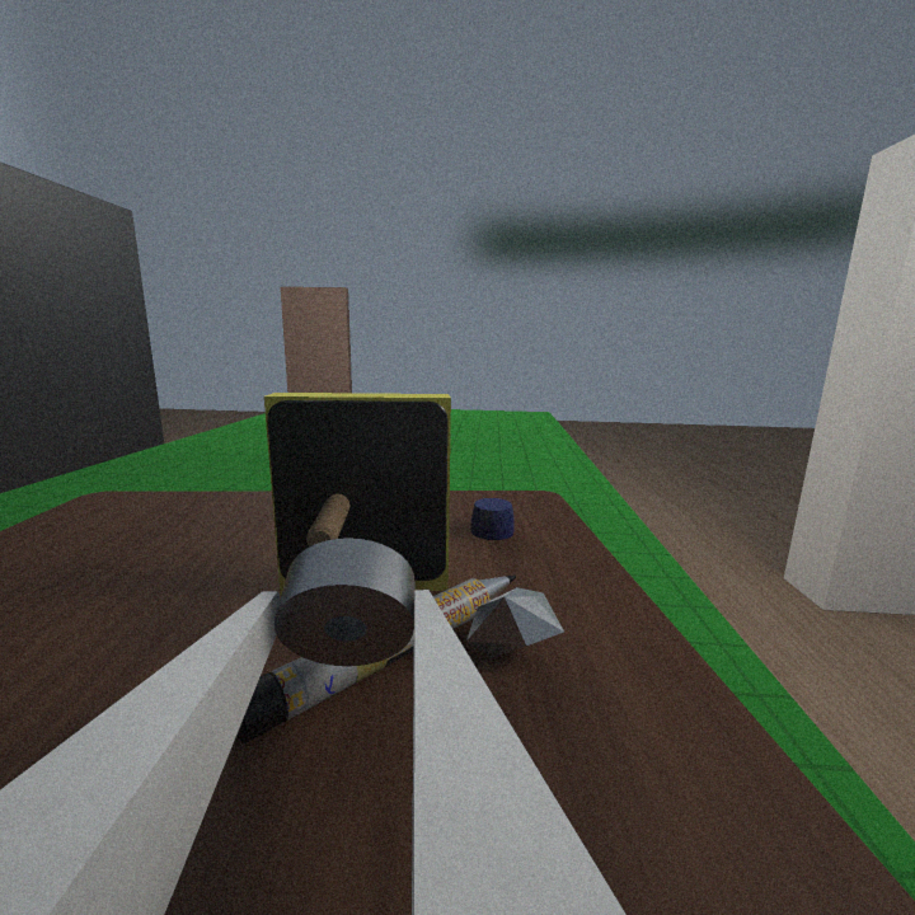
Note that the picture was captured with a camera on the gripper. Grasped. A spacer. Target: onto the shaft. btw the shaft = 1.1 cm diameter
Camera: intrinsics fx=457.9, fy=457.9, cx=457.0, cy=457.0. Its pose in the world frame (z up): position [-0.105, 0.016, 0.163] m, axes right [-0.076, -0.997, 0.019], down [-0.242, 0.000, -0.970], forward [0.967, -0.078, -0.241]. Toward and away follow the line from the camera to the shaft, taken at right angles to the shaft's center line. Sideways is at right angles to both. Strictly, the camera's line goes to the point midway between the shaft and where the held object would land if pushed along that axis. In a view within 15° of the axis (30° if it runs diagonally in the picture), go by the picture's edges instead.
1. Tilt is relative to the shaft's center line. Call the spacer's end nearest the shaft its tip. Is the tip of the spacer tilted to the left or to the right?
The tip is tilted to the left.
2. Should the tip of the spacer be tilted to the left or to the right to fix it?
The tip should be tilted to the right.
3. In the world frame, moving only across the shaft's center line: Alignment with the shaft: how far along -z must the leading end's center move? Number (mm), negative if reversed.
+0.2
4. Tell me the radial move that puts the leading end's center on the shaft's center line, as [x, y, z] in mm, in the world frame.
[-0.2, 16.0, -0.2]
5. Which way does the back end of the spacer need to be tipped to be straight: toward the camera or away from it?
The back end needs to be tipped toward the camera.
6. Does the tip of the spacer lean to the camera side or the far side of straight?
It leans to the camera side, by 21°.
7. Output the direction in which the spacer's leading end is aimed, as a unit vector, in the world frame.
[0.93, 0.01, 0.37]
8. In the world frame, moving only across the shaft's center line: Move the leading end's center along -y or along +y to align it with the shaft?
+y
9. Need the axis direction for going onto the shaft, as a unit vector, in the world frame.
[1.00, 0.01, 0.00]
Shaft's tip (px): [320, 540]
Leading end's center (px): [352, 581]
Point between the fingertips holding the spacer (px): [348, 605]
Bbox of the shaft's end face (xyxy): [309, 531, 331, 550]
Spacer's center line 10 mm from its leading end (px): [348, 608]
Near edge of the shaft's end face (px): [323, 531]
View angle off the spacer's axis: 51 degrees
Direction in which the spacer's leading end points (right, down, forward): [-0.07, -0.58, 0.81]
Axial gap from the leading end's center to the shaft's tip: 31.5 mm
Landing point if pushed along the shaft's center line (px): [363, 539]
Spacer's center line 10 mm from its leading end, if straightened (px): [347, 598]
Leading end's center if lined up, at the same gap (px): [300, 583]
